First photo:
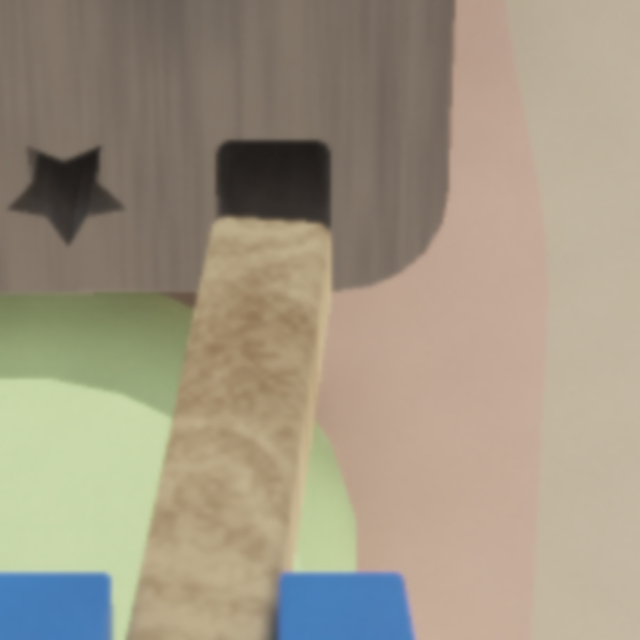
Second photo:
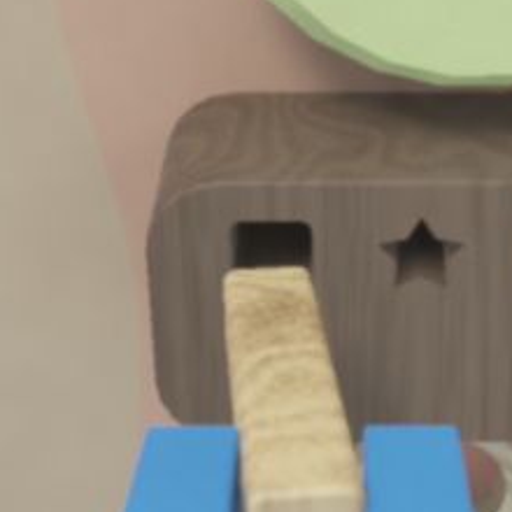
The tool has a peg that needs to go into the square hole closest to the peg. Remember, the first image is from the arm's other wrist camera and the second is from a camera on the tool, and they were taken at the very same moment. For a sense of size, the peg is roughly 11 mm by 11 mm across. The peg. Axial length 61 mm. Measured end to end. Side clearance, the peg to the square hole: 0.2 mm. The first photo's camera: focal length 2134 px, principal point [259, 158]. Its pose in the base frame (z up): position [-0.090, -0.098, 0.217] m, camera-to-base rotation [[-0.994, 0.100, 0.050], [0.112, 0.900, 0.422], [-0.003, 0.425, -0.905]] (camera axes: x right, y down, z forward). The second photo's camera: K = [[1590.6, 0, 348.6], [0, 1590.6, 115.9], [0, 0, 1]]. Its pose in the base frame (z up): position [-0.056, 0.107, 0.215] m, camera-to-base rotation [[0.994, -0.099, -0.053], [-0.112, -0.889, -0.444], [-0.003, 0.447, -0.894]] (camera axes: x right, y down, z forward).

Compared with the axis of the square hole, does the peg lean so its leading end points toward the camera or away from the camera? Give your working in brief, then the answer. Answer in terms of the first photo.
If it were straight, the peg would be seen about 28° from end-on
It's seen about 41° from end-on
Its back end leans 41 - 28 = 13° away from the camera, so its leading end points toward the camera
Answer: toward
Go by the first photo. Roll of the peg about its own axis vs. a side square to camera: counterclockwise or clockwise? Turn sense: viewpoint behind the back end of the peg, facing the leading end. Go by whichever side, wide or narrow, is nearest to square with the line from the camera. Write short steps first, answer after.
Across its leading end, its midline runs from [221, 258] to [324, 265]
Square to the camera, that would run from [221, 252] to [323, 270]
So it's rolled about 8° counterclockwise
Answer: counterclockwise
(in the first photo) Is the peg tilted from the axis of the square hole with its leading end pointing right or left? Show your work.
Leading end at [272, 261]
30 mm back along its center line: [231, 496]
If it were straight, that would be at [273, 436]
The difference has a component of 42.5 px left
At about 12.32 px/mm, that's 42.5 / 12.32 = 3.4 mm
Its back end leans asin(3.4 / 30) = 7° that way, so its leading end points right
Answer: right
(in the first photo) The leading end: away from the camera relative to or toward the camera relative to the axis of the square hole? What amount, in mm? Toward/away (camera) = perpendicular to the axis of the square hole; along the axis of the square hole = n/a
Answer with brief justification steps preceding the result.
The first photo: leading end at [272, 261], square hole at [273, 191]
The second photo: leading end at [267, 307], square hole at [271, 256]
Let g be the gap along the axis, d the offset away from the first photo's camera, and s the offset to the right in the first photo
s ≈ -0.1 mm
In the first photo it looks 6.6 mm out along the axis: 0.44 g + 0.9 d = 6.6
In the second photo it looks 6.5 mm out along the axis: 0.53 g - 0.85 d + 0.09 s = 6.5
Solving: g = 13.5 mm, d = 0.7 mm
Answer: away, 0.7 mm
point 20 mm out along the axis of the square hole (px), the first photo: [274, 287]
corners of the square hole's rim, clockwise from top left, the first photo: [215, 139], [331, 139], [330, 241], [216, 241]
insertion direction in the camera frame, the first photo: [0.00, -0.42, 0.91]
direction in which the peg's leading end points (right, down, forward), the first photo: [0.12, -0.60, 0.79]
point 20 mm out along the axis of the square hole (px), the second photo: [264, 340]
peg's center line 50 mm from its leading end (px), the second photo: [298, 488]
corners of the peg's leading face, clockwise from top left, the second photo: [229, 273], [304, 270], [305, 340], [231, 344]
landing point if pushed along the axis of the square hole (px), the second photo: [272, 252]
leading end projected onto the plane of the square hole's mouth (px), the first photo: [272, 197]
